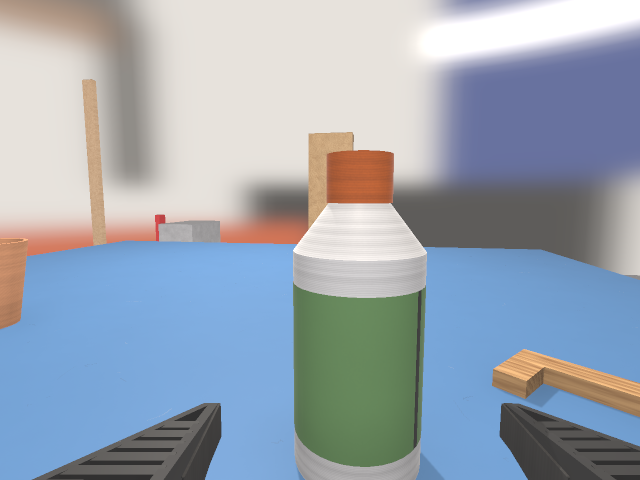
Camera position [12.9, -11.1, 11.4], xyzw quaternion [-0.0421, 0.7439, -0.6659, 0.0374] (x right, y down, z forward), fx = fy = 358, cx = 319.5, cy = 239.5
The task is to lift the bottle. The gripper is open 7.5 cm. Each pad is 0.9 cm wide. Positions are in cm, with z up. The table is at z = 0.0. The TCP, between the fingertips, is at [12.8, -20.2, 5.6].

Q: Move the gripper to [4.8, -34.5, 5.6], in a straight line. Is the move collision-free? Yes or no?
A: No

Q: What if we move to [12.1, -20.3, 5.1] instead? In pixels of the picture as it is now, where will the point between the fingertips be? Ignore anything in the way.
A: [386, 432]

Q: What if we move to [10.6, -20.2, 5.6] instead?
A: [444, 425]
